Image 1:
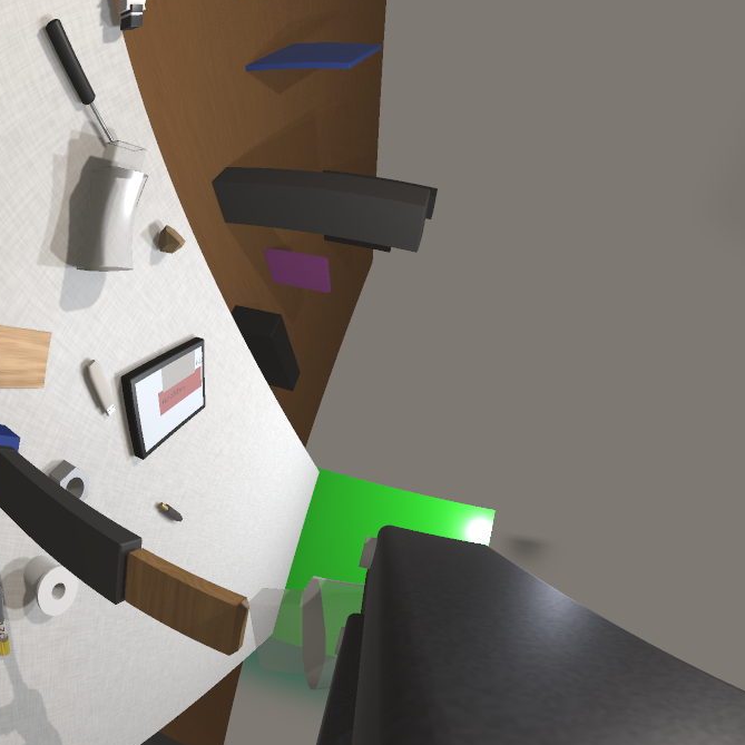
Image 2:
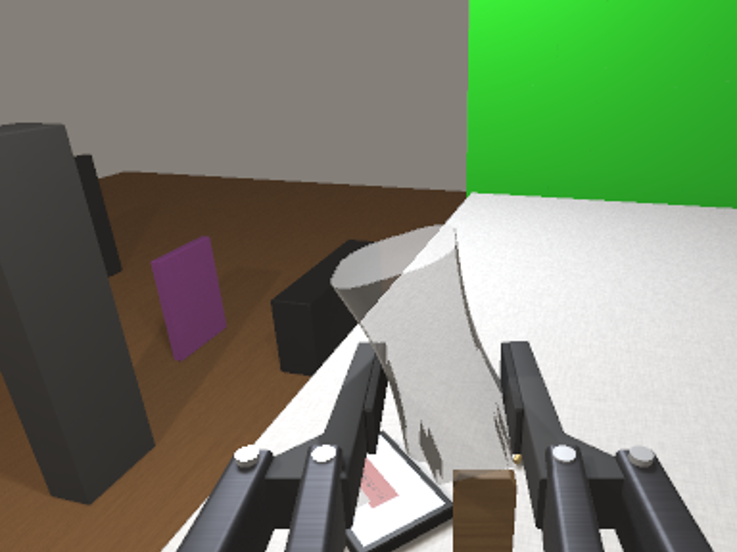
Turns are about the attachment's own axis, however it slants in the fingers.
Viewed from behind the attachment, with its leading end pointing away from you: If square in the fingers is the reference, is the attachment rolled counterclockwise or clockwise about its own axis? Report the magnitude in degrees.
0.0 degrees
